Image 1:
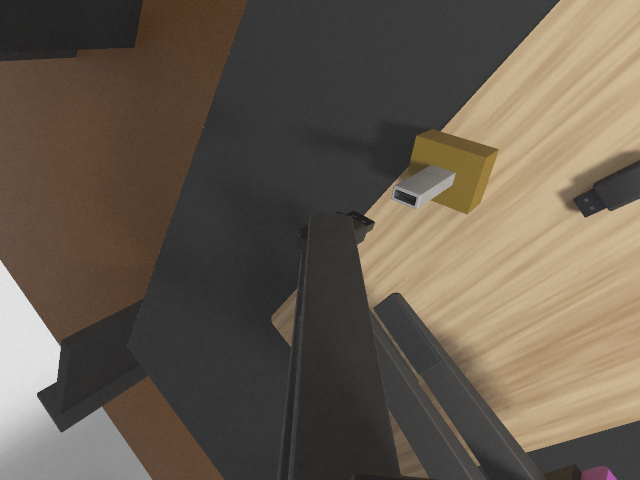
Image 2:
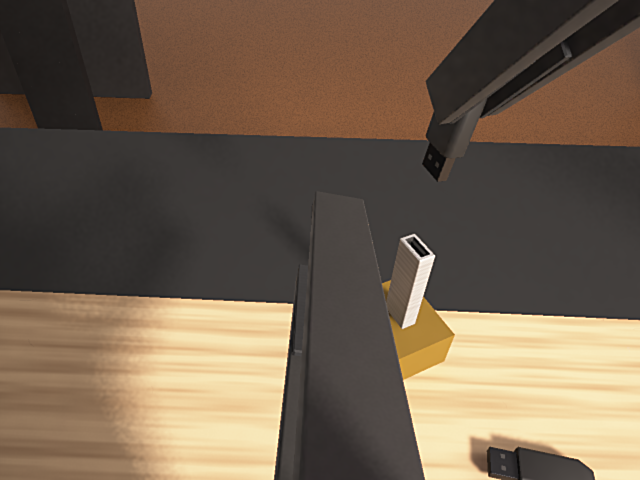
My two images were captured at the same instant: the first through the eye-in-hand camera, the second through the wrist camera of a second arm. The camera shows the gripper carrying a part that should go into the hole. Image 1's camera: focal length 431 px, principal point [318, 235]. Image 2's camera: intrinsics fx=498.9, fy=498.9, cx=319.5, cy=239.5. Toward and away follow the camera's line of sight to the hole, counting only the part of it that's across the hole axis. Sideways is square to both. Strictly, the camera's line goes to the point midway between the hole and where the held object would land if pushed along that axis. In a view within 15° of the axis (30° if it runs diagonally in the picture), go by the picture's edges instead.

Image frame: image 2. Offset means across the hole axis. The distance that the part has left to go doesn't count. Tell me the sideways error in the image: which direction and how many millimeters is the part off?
Left, 1.0 mm
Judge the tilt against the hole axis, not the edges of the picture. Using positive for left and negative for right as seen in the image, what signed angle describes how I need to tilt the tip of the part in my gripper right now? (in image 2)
-6°
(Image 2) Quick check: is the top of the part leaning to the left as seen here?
No.
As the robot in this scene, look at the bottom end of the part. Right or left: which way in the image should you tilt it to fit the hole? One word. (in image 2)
right
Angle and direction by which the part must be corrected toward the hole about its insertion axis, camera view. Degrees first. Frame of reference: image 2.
6° counterclockwise
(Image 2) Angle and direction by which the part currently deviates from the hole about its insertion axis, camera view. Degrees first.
6° clockwise
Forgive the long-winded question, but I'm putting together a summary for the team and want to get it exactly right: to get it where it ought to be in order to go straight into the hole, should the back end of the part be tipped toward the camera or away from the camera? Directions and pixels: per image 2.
Toward
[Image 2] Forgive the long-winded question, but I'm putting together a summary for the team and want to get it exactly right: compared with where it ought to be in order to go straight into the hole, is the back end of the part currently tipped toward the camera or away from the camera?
Away
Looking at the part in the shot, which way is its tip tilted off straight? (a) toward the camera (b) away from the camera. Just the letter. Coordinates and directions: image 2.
a
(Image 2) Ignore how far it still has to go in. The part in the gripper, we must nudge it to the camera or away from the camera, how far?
To the camera, 1.2 mm.
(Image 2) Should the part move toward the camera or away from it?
toward
